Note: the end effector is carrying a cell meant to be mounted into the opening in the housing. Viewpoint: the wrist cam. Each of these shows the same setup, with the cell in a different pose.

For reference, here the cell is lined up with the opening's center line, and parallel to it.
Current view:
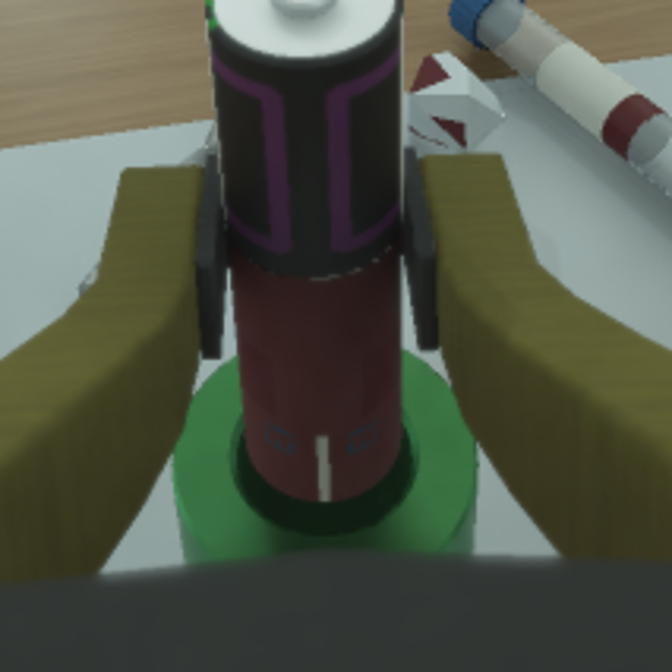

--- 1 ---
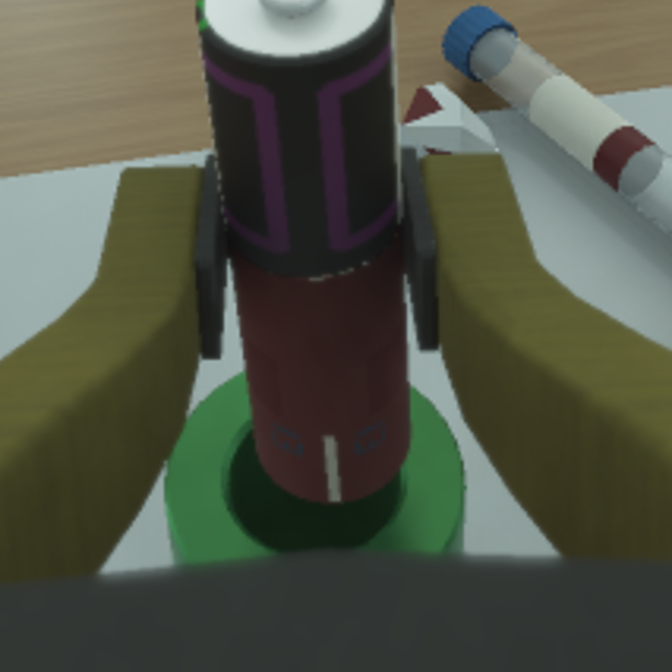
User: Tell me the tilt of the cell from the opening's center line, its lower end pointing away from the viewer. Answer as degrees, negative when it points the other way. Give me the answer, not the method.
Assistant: +1

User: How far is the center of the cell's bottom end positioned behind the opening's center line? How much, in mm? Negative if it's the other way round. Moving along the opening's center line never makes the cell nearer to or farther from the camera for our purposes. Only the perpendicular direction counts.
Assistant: -0.5
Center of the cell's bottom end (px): (333, 434)
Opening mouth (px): (314, 473)

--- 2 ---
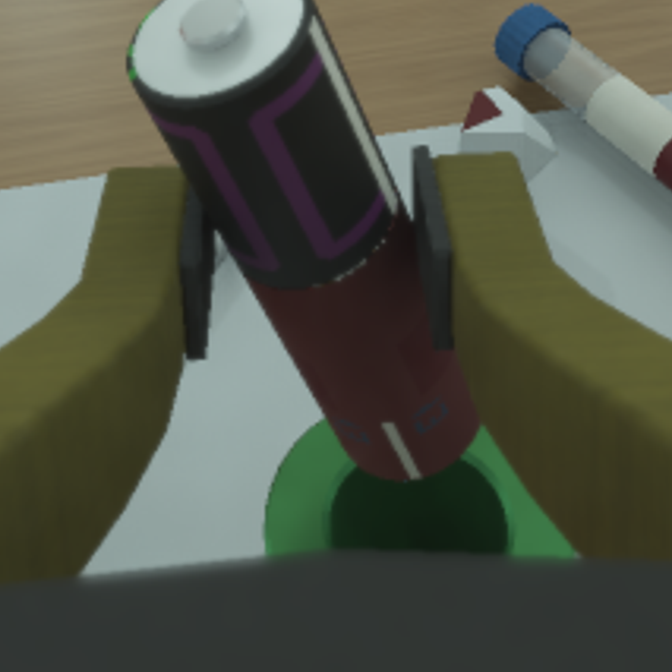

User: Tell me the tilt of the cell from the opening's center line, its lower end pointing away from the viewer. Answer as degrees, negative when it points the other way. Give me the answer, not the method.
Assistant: +5

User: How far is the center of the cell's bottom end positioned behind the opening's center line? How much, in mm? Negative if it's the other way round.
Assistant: +5.9
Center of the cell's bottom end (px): (410, 408)
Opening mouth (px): (418, 519)

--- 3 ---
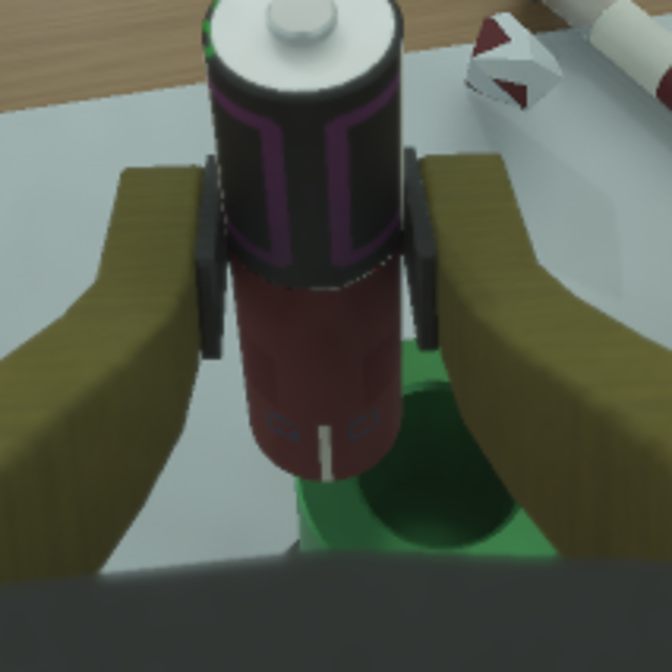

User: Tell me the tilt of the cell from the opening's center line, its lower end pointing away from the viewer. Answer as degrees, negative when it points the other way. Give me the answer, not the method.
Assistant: 0

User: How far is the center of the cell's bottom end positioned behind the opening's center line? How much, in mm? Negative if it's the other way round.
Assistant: -1.2
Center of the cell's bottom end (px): (325, 411)
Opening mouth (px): (438, 461)

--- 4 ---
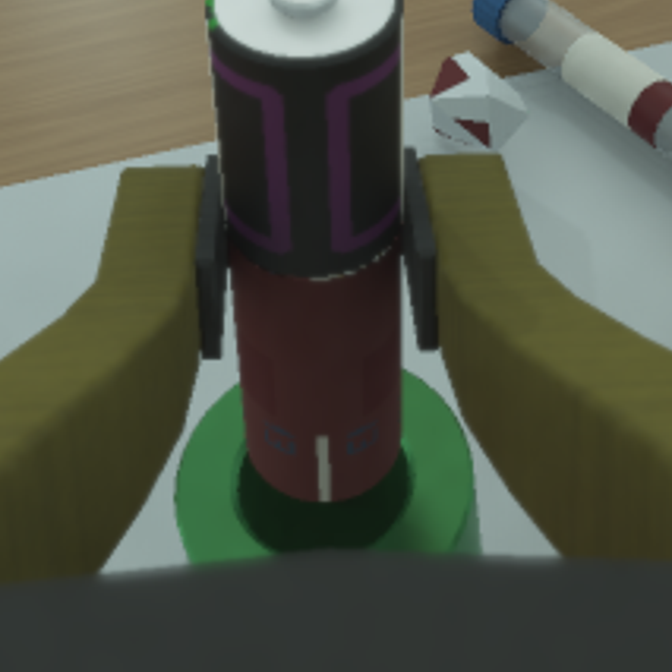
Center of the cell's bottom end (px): (323, 433)
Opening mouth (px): (321, 474)

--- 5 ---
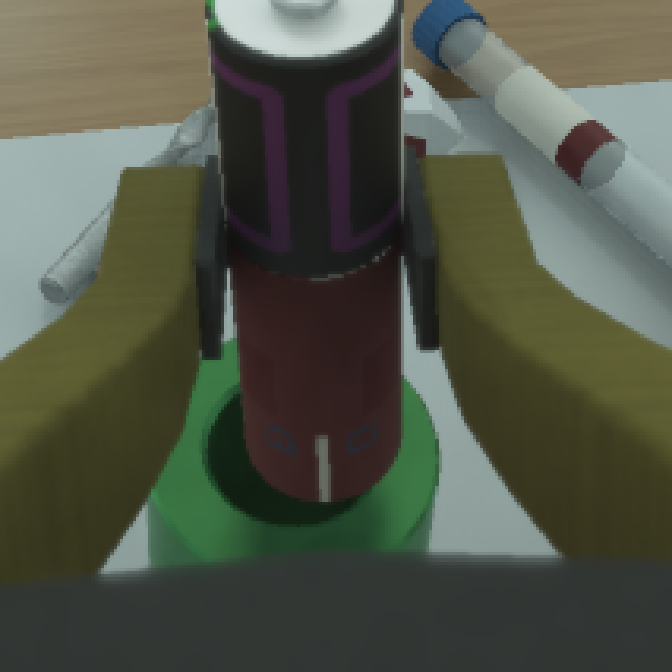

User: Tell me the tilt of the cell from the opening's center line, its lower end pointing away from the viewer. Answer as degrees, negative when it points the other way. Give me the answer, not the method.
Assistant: +1

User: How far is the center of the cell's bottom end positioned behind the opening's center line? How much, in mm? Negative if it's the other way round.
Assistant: -3.2
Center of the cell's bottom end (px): (323, 433)
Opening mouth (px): (292, 443)

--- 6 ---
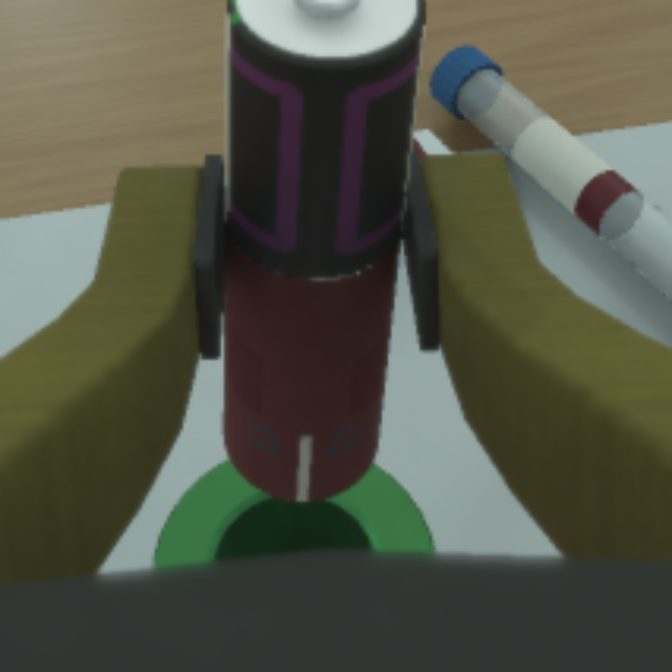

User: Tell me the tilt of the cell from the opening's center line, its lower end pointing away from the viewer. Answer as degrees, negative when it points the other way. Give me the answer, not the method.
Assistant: 0

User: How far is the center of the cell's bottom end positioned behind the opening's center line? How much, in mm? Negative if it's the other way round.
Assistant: +0.9
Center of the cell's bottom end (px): (301, 433)
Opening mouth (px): (294, 565)

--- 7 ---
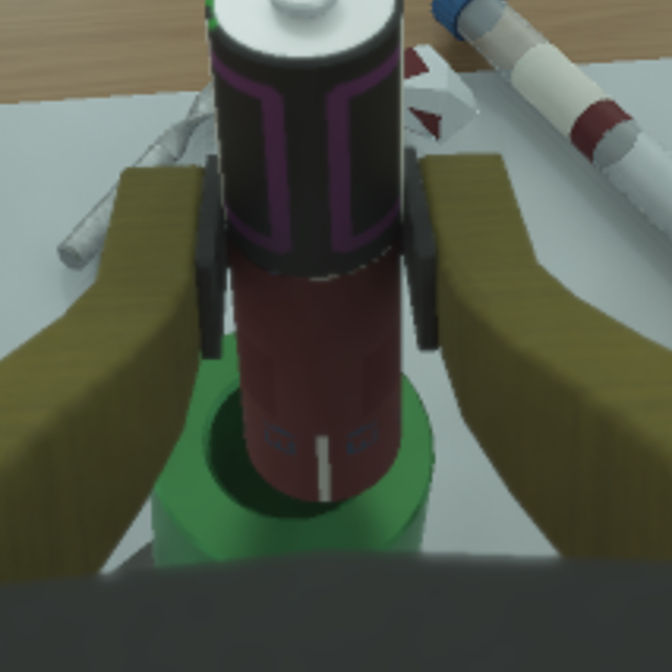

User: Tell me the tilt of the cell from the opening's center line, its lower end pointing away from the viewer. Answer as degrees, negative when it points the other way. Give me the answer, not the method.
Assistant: -2

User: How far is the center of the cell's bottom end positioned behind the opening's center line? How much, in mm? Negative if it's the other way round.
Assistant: -5.5
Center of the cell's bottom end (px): (323, 433)
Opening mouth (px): (291, 437)
